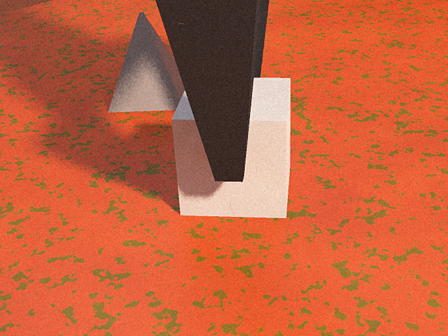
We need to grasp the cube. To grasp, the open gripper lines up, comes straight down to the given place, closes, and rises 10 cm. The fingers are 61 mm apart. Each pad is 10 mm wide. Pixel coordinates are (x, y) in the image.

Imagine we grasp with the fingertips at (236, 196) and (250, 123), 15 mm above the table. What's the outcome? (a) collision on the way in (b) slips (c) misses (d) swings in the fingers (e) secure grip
e
